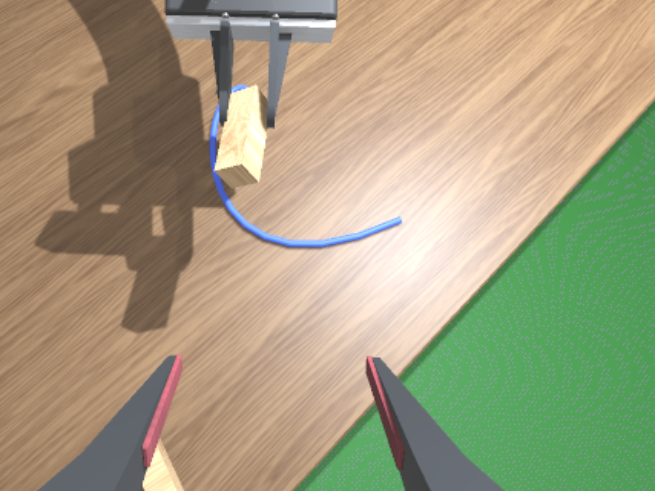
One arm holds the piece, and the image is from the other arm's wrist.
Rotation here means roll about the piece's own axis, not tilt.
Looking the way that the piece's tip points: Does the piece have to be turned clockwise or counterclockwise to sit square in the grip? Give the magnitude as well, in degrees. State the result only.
29 deg counterclockwise
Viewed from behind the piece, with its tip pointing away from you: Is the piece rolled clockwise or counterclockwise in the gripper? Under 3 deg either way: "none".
clockwise
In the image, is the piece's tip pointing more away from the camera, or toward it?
toward
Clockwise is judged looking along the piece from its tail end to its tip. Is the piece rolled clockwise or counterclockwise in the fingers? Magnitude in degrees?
29 deg clockwise
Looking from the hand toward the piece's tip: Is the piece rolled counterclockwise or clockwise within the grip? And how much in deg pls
29 deg clockwise
